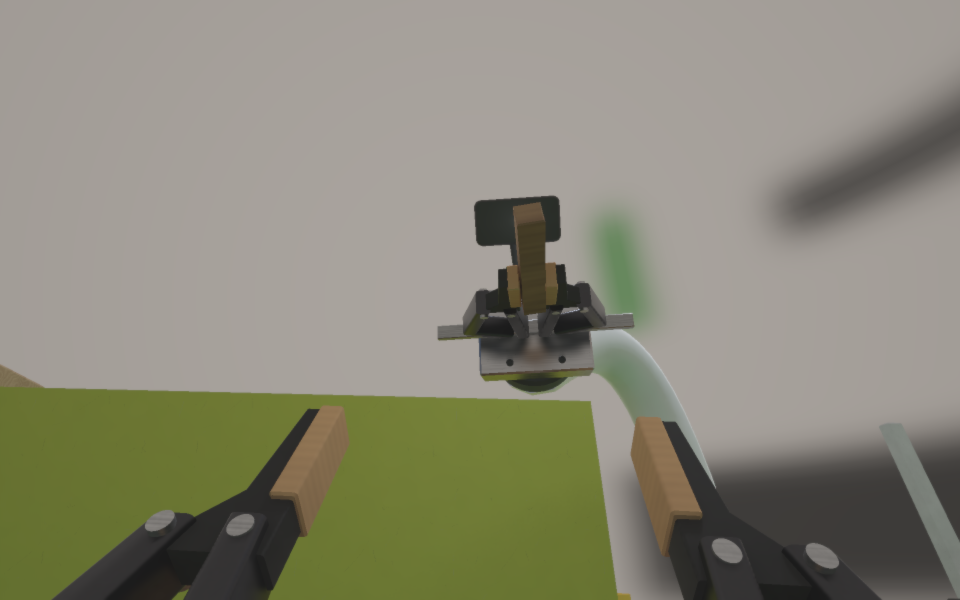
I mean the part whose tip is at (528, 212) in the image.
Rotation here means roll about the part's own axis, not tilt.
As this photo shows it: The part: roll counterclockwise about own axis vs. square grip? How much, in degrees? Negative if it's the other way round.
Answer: +5.8
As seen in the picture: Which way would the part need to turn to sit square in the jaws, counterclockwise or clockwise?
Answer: clockwise
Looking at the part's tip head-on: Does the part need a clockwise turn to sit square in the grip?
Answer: yes
